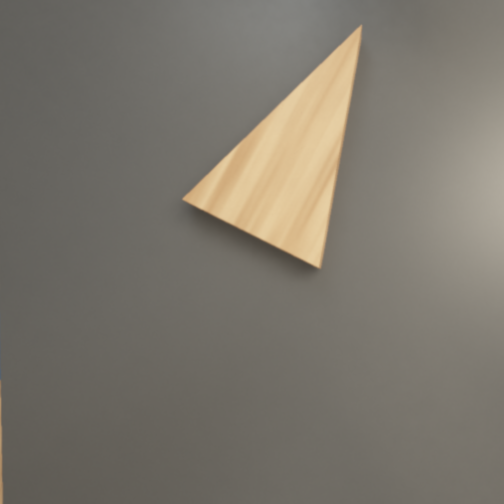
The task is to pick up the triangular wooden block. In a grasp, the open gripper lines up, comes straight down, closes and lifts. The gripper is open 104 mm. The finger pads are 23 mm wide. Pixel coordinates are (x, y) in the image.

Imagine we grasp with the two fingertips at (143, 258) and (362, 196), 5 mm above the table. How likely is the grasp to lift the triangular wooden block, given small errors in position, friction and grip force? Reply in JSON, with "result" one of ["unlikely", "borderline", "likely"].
{"result": "borderline"}
